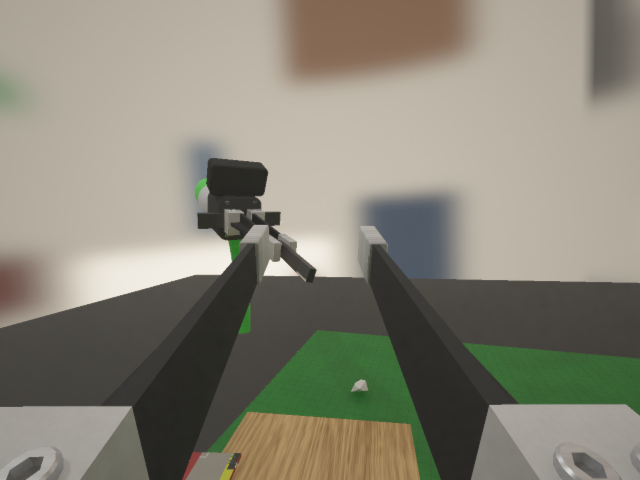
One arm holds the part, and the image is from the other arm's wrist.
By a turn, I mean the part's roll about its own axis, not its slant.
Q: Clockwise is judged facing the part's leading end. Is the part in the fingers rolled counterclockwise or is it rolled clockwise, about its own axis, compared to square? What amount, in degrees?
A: 15.1 degrees clockwise

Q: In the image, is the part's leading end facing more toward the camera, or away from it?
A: Toward

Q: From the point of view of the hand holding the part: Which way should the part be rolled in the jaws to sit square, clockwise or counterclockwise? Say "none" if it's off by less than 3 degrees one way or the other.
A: Clockwise
